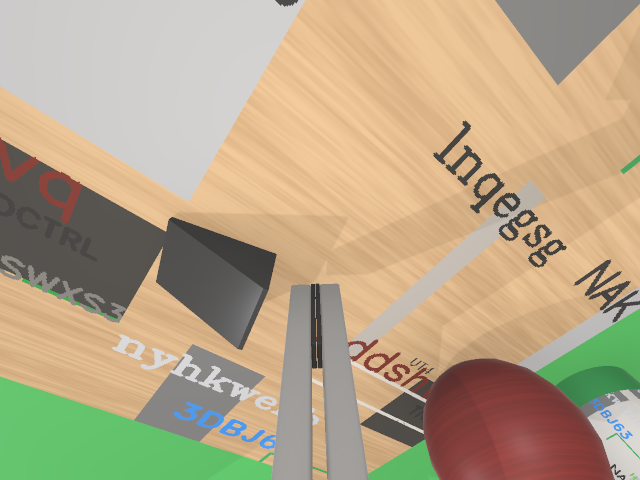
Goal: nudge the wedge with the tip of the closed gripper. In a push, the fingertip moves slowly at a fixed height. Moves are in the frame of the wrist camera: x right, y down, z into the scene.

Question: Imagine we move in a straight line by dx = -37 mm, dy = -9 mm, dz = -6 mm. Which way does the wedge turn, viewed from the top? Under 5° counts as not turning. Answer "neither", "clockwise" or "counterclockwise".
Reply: counterclockwise

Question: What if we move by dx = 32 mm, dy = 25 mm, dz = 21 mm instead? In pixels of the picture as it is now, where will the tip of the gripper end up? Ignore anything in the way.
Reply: [378, 335]
